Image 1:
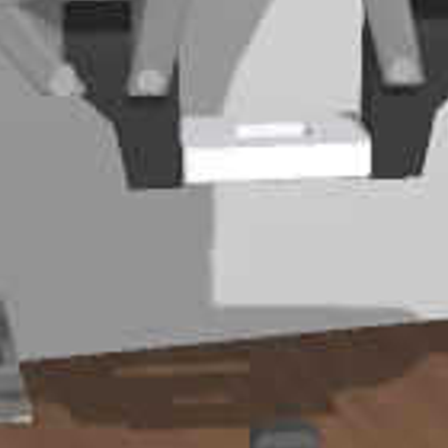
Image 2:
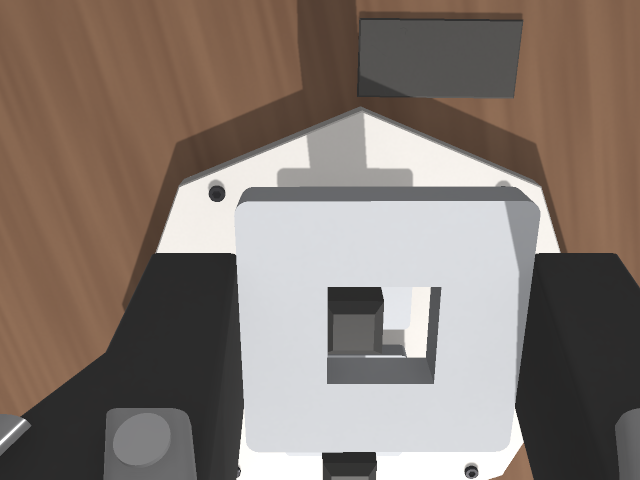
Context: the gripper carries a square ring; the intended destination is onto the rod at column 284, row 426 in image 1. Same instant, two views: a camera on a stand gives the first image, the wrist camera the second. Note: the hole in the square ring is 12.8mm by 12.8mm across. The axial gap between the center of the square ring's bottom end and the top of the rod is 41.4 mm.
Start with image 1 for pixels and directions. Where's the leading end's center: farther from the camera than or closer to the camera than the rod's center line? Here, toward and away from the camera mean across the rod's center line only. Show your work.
Image 1: leading end at [273, 163], rod at [284, 426]
Image 2: leading end at [377, 313], rod at [353, 332]
Let g be the gap along the axis, d the offset away from image 1's camera, and s the offset to the right in image 1
s ≈ -0.8 mm
In image 1 it looks 47.2 mm out along the axis: 0.96 g + 0.29 d = 47.2
In image 2 it looks -2.2 mm out along the axis: 0.5 g - 0.86 d + 0.13 s = -2.2
Solving: g = 41.2 mm, d = 26.4 mm
So: farther
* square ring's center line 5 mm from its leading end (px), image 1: [272, 135]
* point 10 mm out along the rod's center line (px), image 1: [283, 371]
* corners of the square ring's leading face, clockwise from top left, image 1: [180, 150], [357, 143], [372, 177], [183, 184]
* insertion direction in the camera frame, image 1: [0.04, 0.91, 0.40]
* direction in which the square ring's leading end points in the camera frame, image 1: [0.03, 0.92, 0.40]
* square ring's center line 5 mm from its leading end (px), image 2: [381, 332]
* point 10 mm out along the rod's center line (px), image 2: [356, 359]
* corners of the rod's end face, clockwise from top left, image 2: [333, 314], [374, 314], [373, 350], [332, 350]
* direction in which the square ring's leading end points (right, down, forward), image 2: [0.00, -0.36, 0.93]
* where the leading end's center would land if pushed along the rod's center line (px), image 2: [358, 209]
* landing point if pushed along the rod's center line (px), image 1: [279, 385]
